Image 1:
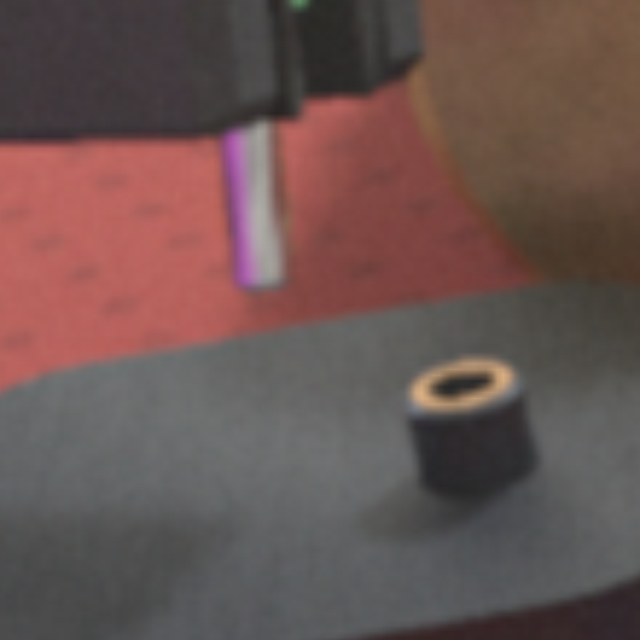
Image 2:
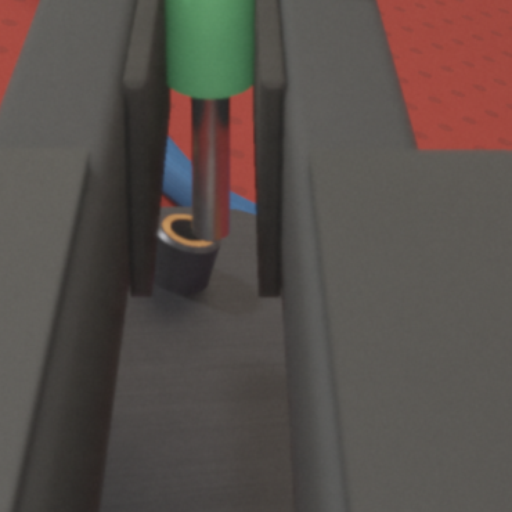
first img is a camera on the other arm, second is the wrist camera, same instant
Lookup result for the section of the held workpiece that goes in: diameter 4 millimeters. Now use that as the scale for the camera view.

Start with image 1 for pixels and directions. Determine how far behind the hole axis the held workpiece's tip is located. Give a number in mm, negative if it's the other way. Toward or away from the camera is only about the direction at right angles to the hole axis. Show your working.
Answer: Image 1: tip at (265, 288), hole at (461, 385)
Image 2: tip at (211, 235), hole at (189, 230)
Let g be the gap along the axis, d the offset away from image 1's camera, and s the offset to the right in image 1
s ≈ -10.9 mm
In image 1 it looks 8.5 mm out along the axis: 0.92 g + 0.4 d + 0.01 s = 8.5
In image 2 it looks 2.3 mm across the axis (right is positive): -0.81 d - 0.59 s = 2.3
Solving: g = 7.1 mm, d = 5.1 mm
Final answer: +5.1
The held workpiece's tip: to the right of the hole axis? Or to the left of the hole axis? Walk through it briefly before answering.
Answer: Tip at (265, 288), hole at (461, 385)
Gap along the axis ≈ 7.2 mm
Pushed straight in, it lands at (288, 390)
Its miss has a component of 170.4 px to the left
Scale that way ≈ 15.61 px/mm
Offset = 170.4 / 15.61 = 10.9 mm
Final answer: left
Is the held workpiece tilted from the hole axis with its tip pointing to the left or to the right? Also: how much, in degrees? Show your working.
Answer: Tip at (265, 288)
10 mm back along its center line: (249, 133)
If it were straight, that would be at (231, 144)
The difference has a component of 18.8 px to the right
At about 15.91 px/mm, that's 18.8 / 15.91 = 1.2 mm
Its rear end leans asin(1.2 / 10) = 7° that way, so its tip points to the left
Final answer: left, 7 deg
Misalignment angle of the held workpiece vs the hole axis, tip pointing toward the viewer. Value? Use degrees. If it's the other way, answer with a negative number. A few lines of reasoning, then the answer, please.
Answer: If it were straight, the held workpiece would be seen about 68° from end-on
It's seen about 82° from end-on
Its rear end leans 82 - 68 = 14° away from the viewer, so its tip points toward the viewer
Final answer: +14
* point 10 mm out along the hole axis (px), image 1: (431, 242)
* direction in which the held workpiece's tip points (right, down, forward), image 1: [0.07, 0.97, 0.23]
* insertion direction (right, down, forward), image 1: [0.14, 0.87, 0.47]
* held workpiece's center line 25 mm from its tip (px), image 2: (210, 13)
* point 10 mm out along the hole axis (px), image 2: (211, 156)
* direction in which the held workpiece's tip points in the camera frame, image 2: [0.00, 0.92, 0.38]
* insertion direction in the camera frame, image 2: [-0.26, 0.89, 0.36]
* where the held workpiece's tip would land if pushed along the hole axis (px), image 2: (193, 291)
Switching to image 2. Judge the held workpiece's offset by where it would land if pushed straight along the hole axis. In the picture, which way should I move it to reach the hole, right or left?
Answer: left
